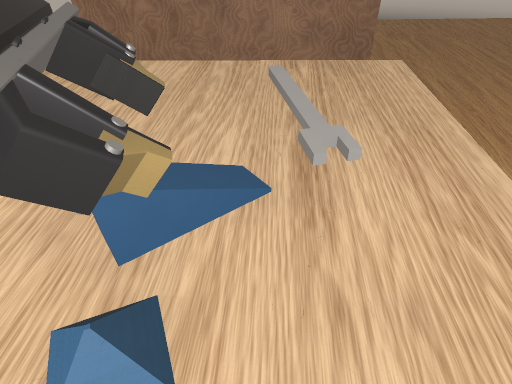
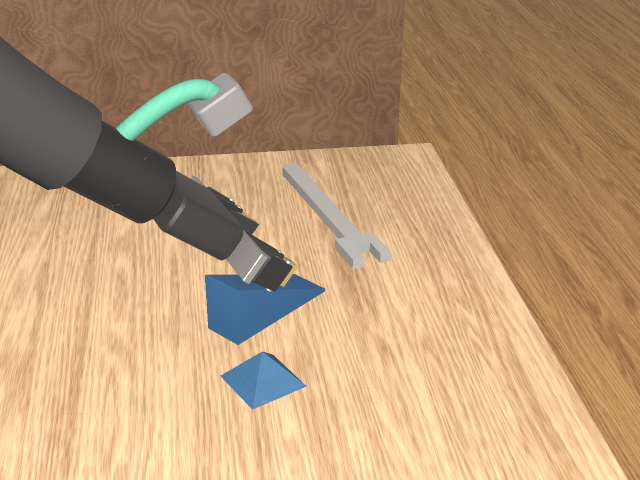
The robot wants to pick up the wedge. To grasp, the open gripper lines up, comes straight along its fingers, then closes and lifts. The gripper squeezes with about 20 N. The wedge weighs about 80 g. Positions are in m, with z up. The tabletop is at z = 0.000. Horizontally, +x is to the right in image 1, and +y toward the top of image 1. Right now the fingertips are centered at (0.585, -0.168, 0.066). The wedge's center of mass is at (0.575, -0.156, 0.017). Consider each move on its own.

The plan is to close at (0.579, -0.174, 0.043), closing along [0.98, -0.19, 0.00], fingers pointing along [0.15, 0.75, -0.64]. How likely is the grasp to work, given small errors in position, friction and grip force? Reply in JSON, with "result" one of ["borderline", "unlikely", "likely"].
{"result": "unlikely"}

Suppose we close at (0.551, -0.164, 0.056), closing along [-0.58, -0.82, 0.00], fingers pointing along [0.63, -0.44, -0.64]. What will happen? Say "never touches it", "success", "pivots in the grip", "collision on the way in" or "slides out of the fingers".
never touches it

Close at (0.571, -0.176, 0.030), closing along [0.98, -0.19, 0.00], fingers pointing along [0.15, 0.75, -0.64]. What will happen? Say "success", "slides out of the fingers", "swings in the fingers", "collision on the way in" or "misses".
collision on the way in

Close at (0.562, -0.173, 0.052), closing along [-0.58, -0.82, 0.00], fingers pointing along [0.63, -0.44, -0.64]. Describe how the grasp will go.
It slips out of the fingers as they lift.

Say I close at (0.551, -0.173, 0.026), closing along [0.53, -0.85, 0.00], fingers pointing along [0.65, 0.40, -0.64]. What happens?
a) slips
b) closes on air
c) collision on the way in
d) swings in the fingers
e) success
e
